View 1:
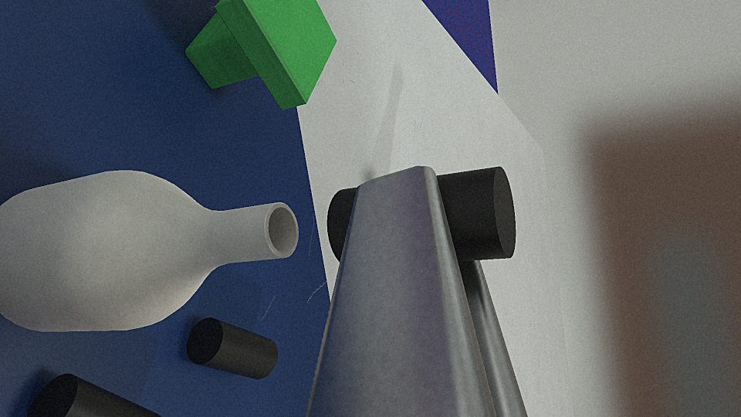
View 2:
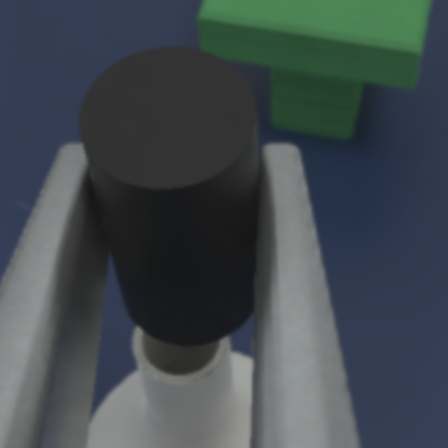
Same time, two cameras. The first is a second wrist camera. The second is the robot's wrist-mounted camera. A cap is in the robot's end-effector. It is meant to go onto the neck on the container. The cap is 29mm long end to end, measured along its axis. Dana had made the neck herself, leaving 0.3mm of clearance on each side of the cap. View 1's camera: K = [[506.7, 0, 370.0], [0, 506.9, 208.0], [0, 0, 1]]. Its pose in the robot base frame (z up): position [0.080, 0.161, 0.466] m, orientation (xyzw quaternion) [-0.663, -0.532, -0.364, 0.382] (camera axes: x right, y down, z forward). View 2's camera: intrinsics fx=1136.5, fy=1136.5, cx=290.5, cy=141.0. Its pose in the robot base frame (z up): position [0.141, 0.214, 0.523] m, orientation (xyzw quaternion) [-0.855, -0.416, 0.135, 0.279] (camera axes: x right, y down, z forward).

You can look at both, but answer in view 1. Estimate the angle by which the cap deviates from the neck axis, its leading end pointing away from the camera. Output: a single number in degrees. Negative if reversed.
0.4

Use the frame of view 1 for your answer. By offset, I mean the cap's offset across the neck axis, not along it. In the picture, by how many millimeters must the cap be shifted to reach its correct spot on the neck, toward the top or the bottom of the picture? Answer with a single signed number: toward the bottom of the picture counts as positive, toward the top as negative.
-1 mm

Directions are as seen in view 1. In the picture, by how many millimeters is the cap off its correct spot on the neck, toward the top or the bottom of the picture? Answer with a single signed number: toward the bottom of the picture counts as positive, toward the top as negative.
+1 mm

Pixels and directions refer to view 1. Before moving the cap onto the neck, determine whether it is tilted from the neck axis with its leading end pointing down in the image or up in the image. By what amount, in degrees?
Up, 0.6 deg

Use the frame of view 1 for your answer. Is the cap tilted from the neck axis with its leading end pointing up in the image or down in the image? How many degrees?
Up, 0.6 deg

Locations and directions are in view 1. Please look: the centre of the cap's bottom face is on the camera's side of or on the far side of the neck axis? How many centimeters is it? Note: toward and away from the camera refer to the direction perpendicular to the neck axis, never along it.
Far side, 0.2 cm

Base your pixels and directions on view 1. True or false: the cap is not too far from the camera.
False
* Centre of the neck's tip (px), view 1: (282, 229)
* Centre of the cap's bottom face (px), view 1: (347, 228)
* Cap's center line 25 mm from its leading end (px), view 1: (483, 214)
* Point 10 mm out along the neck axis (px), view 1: (327, 224)
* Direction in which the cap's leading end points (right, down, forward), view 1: [-0.89, 0.11, 0.45]
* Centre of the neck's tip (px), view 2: (181, 339)
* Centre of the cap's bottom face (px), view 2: (192, 282)
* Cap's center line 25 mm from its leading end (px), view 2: (171, 139)
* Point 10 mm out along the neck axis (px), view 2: (173, 295)
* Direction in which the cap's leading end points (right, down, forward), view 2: [0.00, 0.58, 0.81]
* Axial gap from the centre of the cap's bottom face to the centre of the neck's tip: 1.3 cm
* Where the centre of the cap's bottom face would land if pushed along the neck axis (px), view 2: (200, 339)
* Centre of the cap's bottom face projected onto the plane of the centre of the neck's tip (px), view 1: (289, 235)
